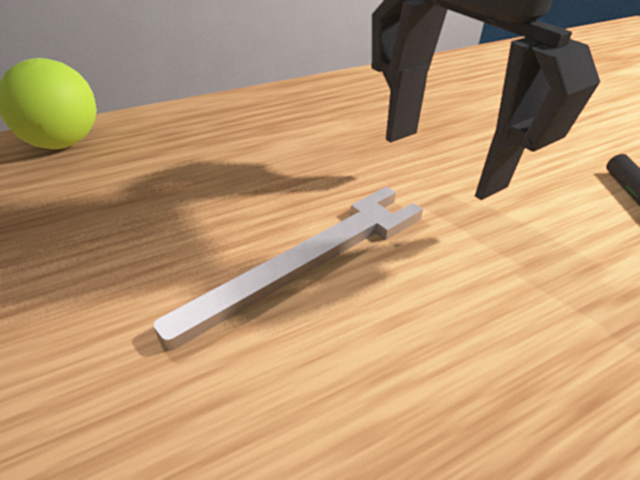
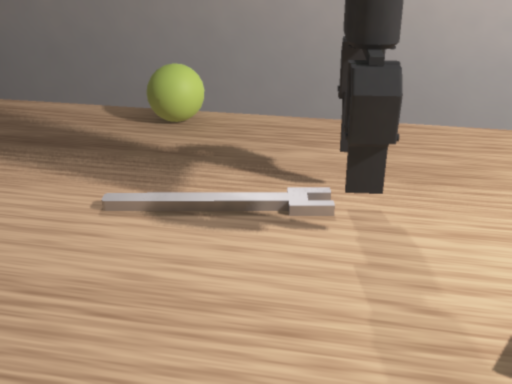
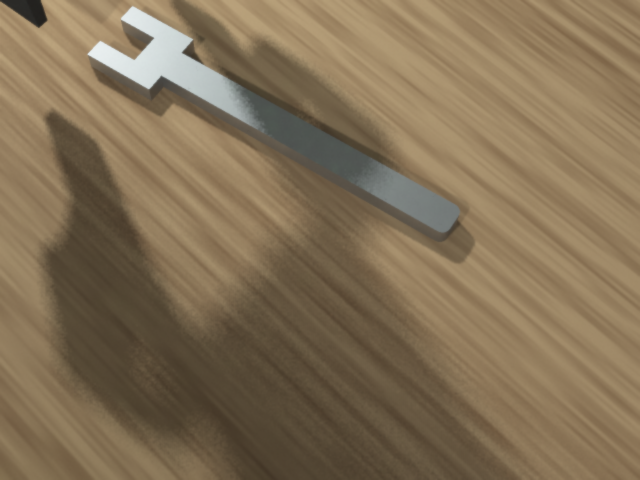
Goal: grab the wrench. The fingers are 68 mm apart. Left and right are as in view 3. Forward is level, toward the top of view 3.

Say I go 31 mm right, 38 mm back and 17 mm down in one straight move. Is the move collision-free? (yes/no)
yes
